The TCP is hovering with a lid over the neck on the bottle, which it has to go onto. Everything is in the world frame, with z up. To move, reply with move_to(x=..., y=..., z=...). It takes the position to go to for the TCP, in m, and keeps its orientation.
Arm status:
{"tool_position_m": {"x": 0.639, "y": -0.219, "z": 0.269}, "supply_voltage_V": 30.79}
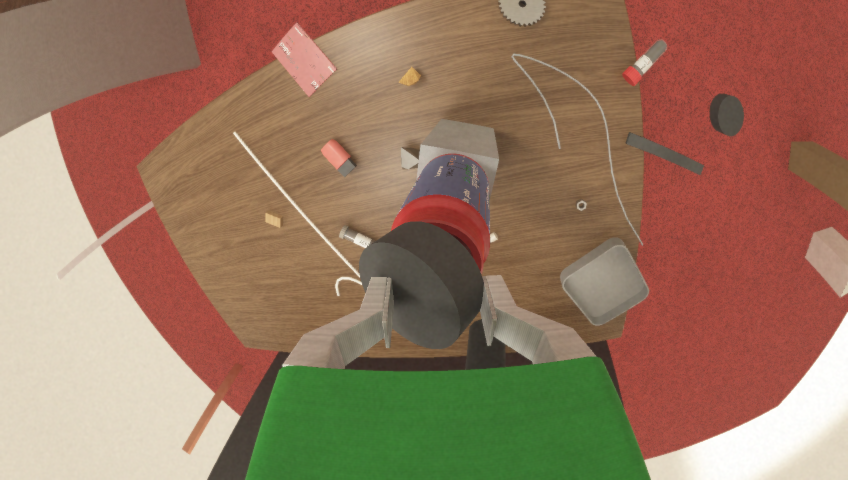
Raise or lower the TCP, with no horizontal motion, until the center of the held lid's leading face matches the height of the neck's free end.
move_to(x=0.639, y=-0.219, z=0.254)
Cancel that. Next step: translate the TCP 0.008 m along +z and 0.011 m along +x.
move_to(x=0.650, y=-0.219, z=0.277)
